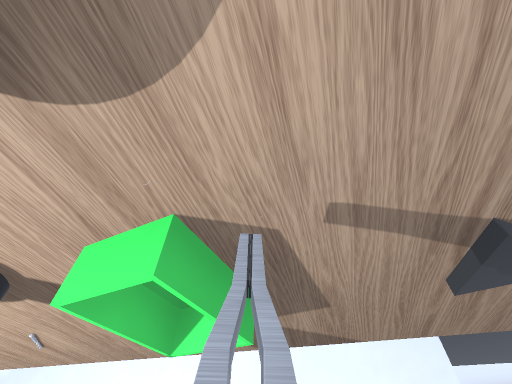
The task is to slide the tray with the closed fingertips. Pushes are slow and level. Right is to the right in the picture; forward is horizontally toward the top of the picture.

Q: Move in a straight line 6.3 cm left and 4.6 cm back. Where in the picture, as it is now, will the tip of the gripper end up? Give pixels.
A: (153, 286)

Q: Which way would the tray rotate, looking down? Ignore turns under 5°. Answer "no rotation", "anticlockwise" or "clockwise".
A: anticlockwise

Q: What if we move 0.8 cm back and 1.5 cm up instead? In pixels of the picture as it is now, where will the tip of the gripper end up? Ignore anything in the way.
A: (249, 279)

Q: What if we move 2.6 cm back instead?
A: (251, 270)

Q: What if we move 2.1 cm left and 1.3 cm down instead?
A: (212, 224)

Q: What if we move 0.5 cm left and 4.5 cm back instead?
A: (244, 286)

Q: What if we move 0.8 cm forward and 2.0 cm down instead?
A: (250, 204)

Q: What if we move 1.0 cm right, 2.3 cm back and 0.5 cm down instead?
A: (267, 260)

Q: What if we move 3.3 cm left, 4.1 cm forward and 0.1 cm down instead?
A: (169, 181)
